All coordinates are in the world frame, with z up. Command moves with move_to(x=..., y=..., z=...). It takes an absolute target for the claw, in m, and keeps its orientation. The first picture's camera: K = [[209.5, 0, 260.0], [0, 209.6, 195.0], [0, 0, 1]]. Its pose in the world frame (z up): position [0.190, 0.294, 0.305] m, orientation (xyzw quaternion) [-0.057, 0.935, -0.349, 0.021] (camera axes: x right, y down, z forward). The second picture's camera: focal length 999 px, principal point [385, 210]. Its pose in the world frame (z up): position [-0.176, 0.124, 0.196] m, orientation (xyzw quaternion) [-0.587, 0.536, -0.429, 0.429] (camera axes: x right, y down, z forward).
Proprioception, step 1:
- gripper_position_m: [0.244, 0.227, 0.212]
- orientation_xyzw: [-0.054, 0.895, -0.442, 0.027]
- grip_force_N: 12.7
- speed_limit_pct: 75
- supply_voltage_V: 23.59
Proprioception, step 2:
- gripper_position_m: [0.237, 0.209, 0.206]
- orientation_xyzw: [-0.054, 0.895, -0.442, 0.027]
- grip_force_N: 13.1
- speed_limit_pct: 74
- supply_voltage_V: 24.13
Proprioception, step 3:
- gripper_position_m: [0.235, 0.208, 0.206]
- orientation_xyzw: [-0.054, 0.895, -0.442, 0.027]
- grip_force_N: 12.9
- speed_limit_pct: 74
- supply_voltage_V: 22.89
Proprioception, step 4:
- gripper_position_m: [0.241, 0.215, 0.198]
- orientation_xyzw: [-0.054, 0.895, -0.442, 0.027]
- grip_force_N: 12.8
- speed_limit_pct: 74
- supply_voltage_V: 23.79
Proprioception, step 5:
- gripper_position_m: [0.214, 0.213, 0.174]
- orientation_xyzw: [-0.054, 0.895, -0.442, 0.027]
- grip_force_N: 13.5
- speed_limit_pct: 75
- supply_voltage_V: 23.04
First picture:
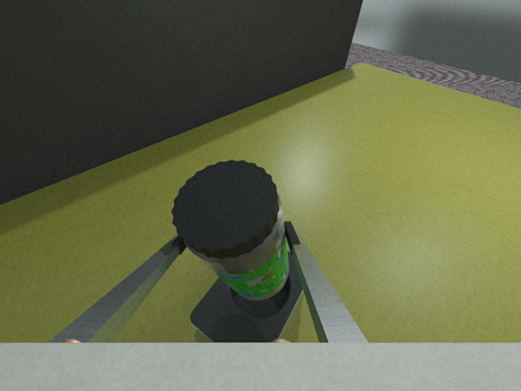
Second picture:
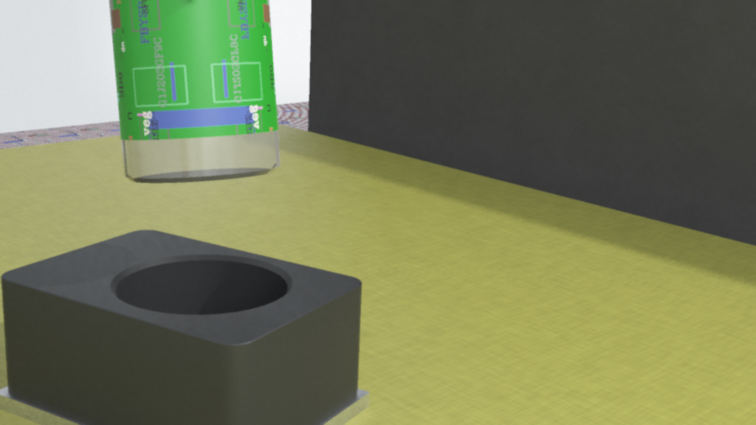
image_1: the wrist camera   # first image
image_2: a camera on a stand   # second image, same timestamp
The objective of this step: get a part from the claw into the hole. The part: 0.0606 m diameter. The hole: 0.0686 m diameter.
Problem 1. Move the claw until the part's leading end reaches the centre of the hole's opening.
move_to(x=0.213, y=0.213, z=0.130)
